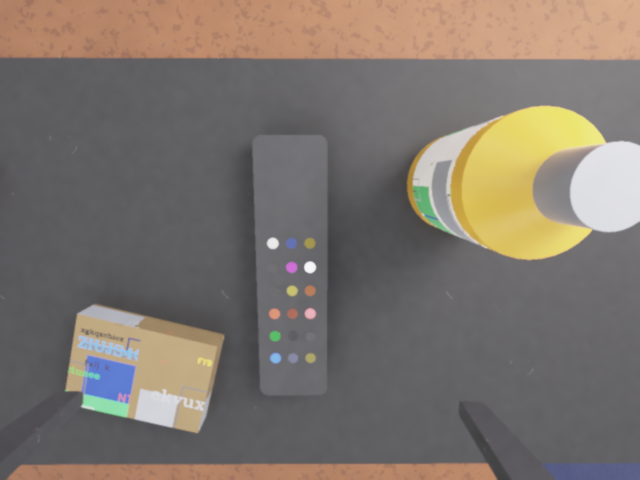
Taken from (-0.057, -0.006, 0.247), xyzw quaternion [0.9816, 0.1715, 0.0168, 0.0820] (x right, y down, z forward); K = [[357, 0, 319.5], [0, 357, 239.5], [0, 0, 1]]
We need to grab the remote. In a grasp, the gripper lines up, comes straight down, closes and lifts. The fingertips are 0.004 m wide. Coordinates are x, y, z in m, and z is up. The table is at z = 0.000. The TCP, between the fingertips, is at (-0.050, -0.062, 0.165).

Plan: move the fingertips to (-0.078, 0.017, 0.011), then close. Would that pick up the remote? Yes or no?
No
